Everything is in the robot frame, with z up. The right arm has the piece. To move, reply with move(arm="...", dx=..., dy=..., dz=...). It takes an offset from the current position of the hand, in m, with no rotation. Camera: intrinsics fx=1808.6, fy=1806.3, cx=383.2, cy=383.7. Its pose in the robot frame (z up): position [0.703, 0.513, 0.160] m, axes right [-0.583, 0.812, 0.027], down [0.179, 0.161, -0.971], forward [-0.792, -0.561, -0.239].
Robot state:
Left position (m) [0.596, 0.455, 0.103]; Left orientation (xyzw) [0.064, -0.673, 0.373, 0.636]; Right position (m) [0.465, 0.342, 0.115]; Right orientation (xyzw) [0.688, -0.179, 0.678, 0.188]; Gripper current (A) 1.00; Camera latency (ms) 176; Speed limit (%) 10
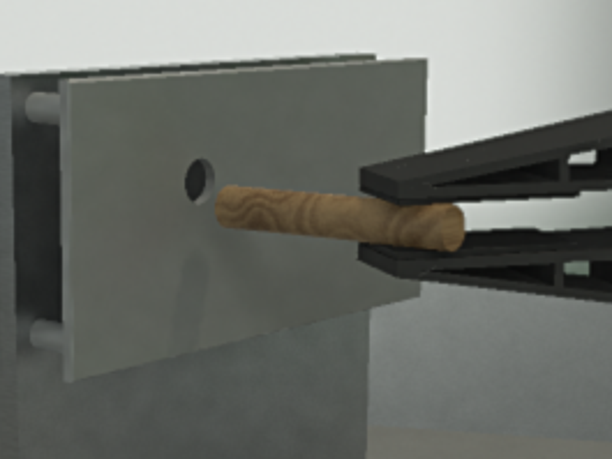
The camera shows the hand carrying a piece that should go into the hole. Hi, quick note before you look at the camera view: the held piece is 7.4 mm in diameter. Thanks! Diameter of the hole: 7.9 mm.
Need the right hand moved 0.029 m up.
move(arm="right", dx=0.000, dy=0.000, dz=0.029)

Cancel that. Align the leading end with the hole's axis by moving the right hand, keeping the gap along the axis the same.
move(arm="right", dx=0.002, dy=0.000, dz=0.004)
